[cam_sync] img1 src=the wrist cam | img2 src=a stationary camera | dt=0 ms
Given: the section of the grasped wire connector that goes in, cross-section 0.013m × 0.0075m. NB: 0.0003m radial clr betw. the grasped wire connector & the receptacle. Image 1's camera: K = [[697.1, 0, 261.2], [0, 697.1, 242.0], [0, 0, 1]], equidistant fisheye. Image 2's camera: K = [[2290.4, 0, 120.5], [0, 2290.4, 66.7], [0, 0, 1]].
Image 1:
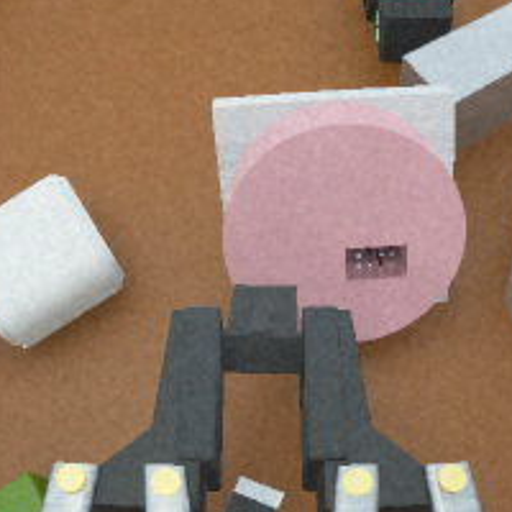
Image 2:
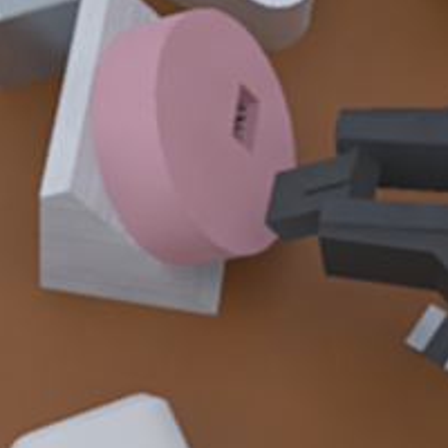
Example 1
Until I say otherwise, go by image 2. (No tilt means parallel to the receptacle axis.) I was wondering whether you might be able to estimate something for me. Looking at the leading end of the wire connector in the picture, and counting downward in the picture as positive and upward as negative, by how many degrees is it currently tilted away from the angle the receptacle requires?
+2°

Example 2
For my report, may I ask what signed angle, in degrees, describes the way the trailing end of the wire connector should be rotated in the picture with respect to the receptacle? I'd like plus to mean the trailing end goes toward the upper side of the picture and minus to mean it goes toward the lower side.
-2°

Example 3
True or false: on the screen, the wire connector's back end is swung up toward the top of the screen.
True

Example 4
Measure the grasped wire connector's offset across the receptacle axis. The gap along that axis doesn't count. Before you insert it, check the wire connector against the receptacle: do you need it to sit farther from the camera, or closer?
Farther

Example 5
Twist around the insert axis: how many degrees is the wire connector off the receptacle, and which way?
5°, clockwise

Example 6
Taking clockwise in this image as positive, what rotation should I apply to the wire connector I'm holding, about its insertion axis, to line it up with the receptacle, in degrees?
-5°

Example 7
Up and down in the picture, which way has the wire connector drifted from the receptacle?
Down

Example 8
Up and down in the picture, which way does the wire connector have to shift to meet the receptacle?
Up

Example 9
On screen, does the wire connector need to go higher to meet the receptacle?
Yes

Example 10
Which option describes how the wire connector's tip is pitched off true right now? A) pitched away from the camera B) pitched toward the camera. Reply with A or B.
A

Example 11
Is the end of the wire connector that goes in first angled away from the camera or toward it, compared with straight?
away

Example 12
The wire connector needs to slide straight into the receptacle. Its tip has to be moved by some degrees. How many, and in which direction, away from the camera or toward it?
5 degrees, toward the camera.
